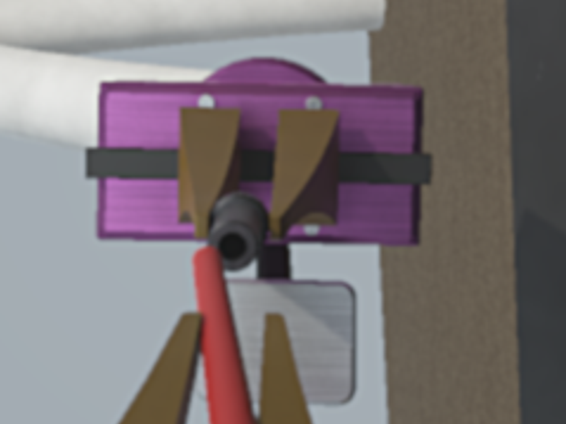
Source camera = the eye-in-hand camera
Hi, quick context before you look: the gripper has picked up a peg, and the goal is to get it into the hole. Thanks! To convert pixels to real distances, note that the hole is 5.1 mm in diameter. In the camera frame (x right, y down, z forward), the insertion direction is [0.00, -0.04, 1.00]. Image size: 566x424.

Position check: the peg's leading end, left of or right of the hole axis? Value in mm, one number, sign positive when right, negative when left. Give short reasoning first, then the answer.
Leading end at (206, 259), hole at (232, 246)
Gap along the axis ≈ 7.1 mm
Pushed straight in, it lands at (210, 251)
Its miss has a component of 21.9 px left
Scale that way ≈ 5.95 px/mm
Offset = 21.9 / 5.95 = 3.7 mm
Final answer: -3.7
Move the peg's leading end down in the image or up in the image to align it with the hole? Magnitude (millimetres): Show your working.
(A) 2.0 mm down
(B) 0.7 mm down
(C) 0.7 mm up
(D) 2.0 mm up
Leading end at (206, 259), hole at (232, 246)
Gap along the axis ≈ 7.1 mm
Pushed straight in, it lands at (210, 251)
Its miss has a component of 4.3 px down in the image
Scale that way ≈ 5.91 px/mm
Offset = 4.3 / 5.91 = 0.7 mm
Final answer: C
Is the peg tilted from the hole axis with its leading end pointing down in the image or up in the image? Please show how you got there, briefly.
Leading end at (206, 259)
50 mm back along its center line: (228, 393)
If it were straight, that would be at (165, 353)
The difference has a component of 42.3 px down in the image
At about 9.22 px/mm, that's 42.3 / 9.22 = 4.6 mm
Its tail end leans asin(4.6 / 50) = 5° that way, so its leading end points up in the image
Final answer: Up
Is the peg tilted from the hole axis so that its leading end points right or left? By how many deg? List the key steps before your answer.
Leading end at (206, 259)
50 mm back along its center line: (228, 393)
If it were straight, that would be at (165, 353)
The difference has a component of 62.2 px right
At about 9.34 px/mm, that's 62.2 / 9.34 = 6.7 mm
Its tail end leans asin(6.7 / 50) = 8° that way, so its leading end points left
Final answer: 8° left
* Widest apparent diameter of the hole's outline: 30 px
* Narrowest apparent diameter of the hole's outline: 30 px
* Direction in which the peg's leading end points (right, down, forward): [-0.13, -0.13, 0.98]
